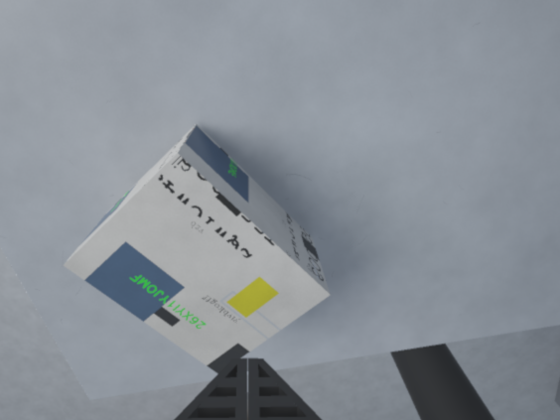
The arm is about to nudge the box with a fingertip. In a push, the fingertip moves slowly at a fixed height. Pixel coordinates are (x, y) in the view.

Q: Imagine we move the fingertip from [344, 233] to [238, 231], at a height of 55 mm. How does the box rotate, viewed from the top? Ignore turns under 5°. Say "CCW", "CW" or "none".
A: CCW

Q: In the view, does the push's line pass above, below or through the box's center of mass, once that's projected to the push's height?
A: Above it

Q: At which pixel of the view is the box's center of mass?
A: [207, 249]
